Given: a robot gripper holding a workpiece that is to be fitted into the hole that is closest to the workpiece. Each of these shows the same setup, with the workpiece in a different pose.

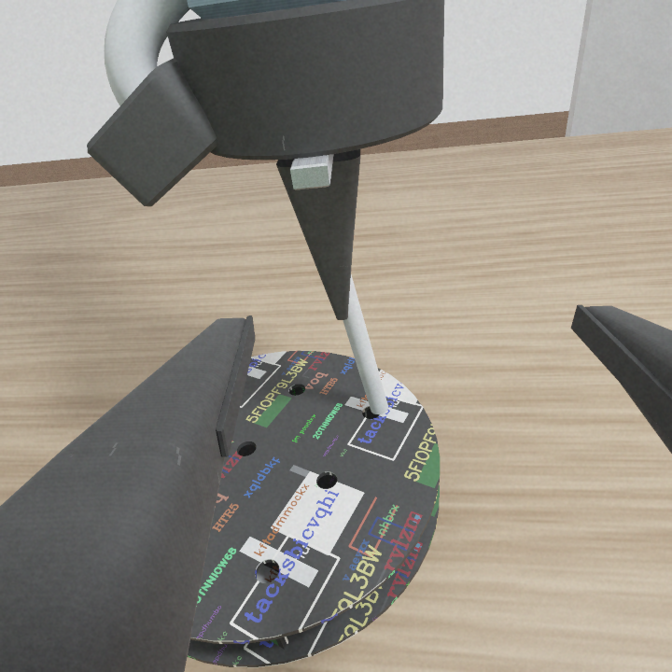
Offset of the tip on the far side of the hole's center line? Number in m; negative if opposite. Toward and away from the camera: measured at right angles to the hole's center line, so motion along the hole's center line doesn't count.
0.0008
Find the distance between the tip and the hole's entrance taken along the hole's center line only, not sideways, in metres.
0.0016

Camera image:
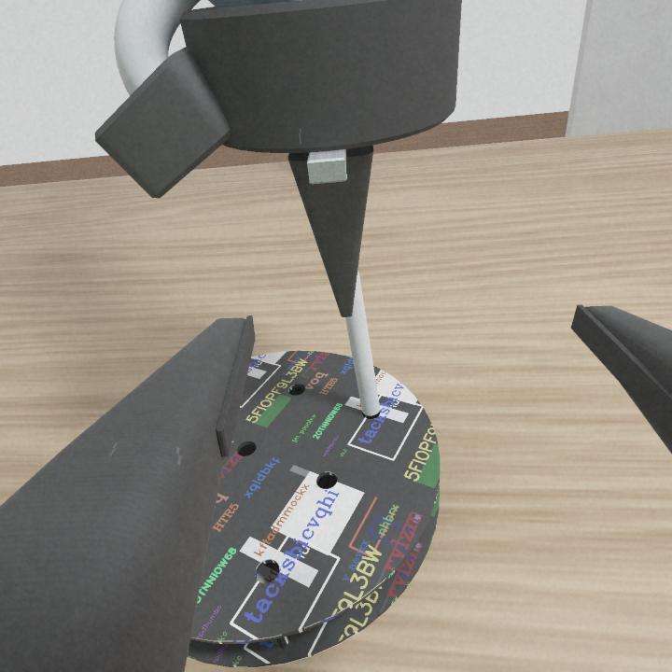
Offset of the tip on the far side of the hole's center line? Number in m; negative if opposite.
-0.0002
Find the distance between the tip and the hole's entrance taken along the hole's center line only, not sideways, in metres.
0.0022

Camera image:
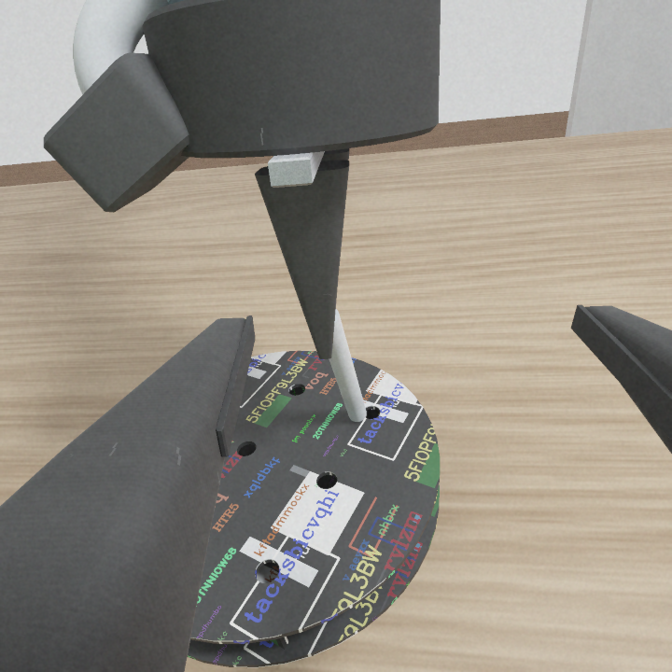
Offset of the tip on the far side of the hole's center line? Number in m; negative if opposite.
-0.0033
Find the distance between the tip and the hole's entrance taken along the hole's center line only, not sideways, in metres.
0.0033

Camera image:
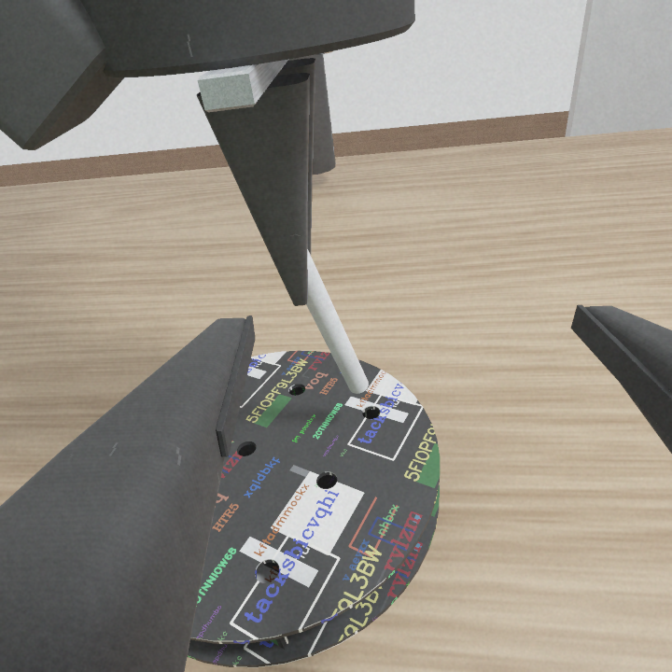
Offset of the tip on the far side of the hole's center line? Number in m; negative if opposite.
-0.0112
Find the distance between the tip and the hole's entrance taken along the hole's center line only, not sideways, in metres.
0.0285

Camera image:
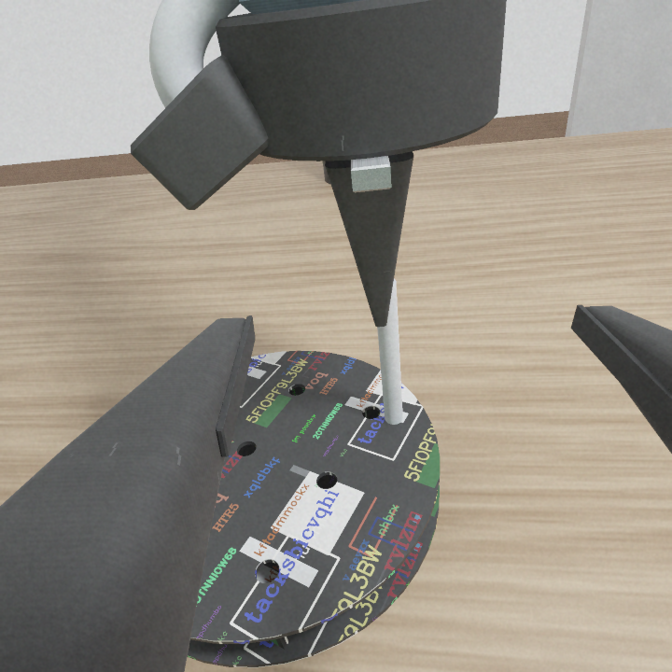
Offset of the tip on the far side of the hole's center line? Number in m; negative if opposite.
-0.0050
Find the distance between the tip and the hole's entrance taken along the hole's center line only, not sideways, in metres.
0.0002

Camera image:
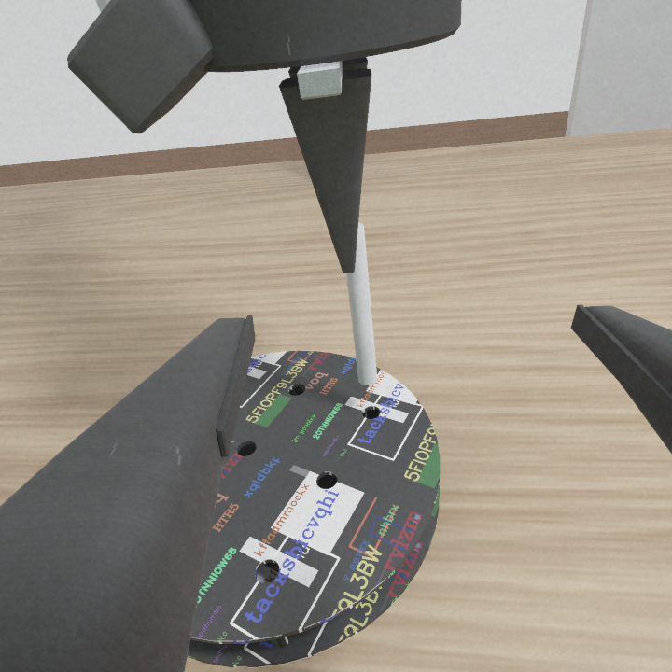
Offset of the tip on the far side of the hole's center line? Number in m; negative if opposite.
0.0000
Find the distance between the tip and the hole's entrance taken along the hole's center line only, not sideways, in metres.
0.0216

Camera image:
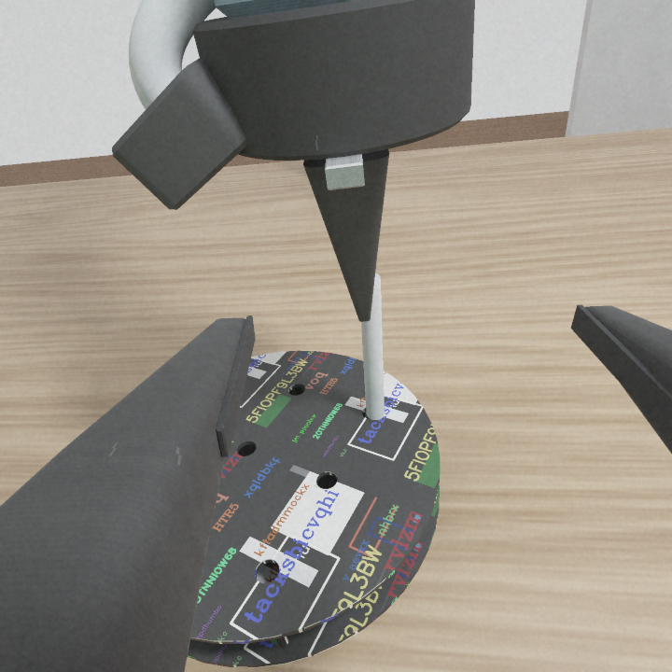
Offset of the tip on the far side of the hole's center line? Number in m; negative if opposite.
-0.0015
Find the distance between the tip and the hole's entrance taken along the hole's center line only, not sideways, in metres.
0.0003

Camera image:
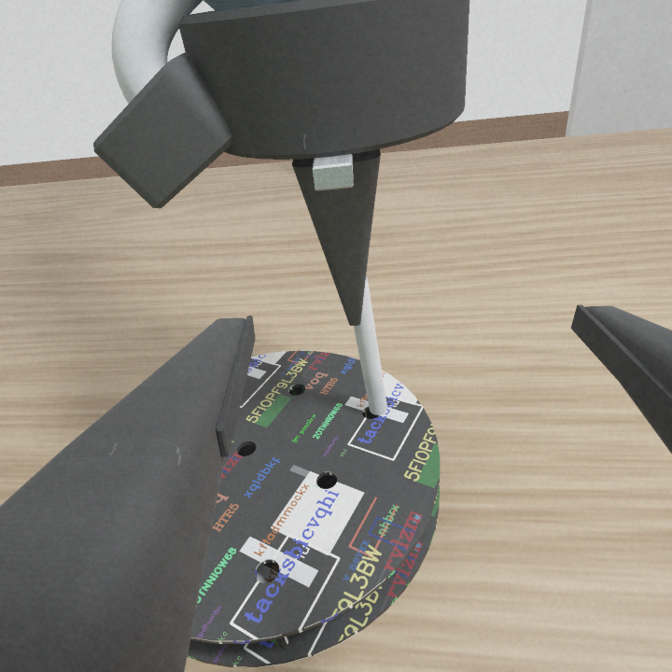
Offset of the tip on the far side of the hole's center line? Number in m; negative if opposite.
0.0001
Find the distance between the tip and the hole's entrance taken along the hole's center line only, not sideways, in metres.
0.0023
